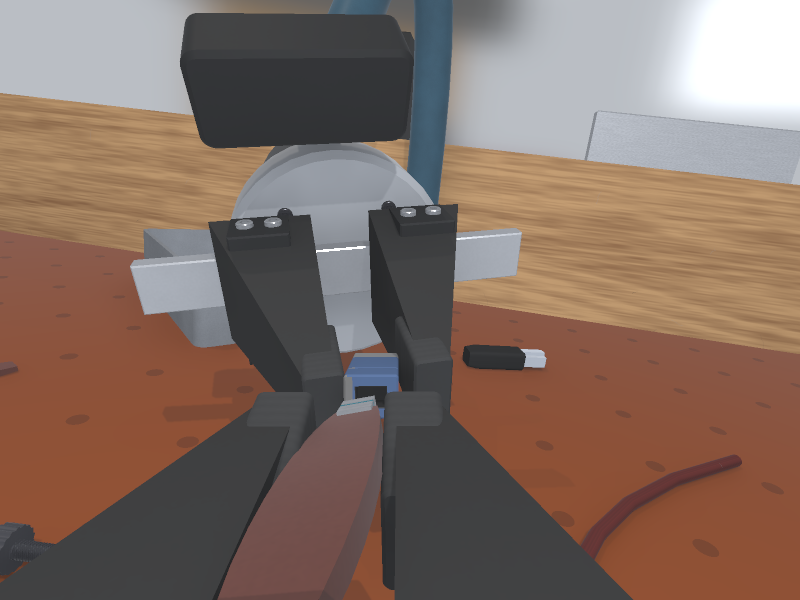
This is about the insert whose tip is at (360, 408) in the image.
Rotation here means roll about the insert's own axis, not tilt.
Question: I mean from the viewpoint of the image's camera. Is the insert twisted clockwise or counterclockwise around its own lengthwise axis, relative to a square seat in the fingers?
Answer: counterclockwise
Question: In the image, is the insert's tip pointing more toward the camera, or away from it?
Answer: away
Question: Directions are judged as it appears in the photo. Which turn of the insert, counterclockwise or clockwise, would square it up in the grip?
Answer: clockwise
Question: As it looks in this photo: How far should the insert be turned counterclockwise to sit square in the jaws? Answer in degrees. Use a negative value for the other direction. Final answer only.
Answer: -10.3
